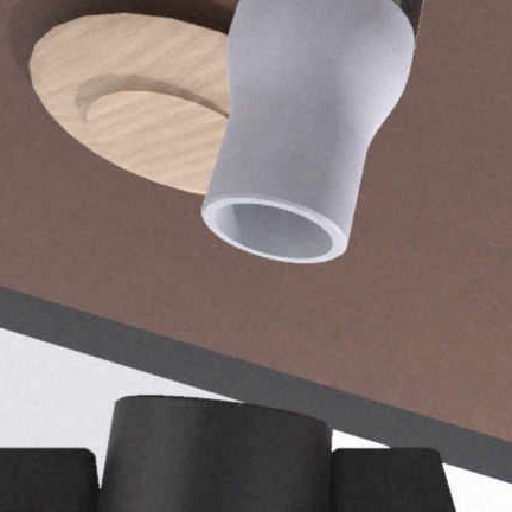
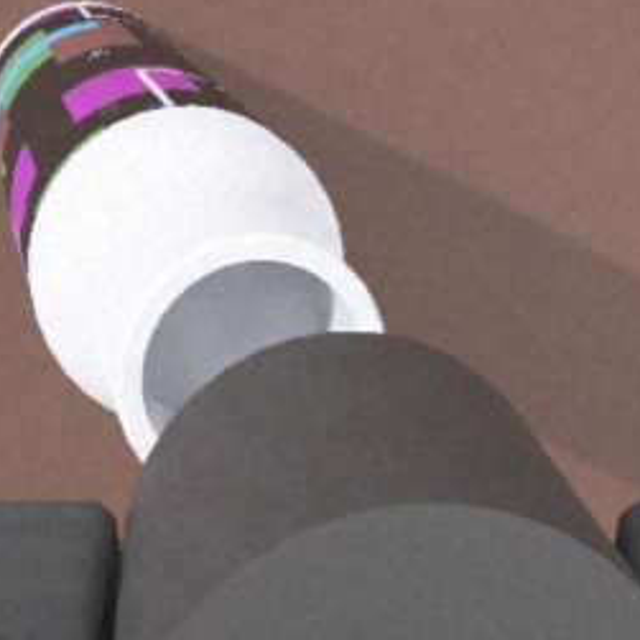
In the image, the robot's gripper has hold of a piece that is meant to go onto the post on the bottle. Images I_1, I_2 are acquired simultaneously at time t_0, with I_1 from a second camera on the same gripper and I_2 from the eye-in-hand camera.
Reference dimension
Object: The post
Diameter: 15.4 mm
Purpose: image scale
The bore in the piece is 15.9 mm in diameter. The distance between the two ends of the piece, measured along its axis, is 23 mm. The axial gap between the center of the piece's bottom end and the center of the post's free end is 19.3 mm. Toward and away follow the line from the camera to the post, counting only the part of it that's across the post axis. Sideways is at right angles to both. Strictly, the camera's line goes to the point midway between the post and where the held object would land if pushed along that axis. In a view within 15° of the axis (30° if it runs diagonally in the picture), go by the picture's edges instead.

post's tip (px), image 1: x=272, y=232
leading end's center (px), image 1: x=223, y=414
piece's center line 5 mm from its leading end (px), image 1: x=216, y=473
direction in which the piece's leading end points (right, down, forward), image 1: [0.12, -0.91, 0.40]
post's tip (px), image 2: x=254, y=372
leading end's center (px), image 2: x=343, y=550
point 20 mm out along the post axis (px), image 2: x=344, y=515
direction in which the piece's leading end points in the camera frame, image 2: [-0.12, 0.01, 0.99]
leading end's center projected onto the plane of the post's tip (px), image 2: x=258, y=405
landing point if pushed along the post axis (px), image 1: x=271, y=224
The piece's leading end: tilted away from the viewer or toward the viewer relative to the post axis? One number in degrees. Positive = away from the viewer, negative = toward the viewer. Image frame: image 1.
-3.0
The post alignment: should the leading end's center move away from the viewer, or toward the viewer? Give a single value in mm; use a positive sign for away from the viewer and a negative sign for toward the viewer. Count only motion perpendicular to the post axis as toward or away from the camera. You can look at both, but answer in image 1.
+1.9
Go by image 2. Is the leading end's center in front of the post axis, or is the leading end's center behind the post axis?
behind
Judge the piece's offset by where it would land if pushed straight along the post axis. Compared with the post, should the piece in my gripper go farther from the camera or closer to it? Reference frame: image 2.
It should go closer to the camera.
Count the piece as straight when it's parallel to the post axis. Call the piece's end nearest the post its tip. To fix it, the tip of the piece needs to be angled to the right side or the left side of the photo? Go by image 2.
It needs to be angled to the left side.
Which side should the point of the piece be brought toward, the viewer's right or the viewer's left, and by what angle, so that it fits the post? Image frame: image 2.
The viewer's left, 5.5°
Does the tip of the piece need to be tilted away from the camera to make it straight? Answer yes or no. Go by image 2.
no
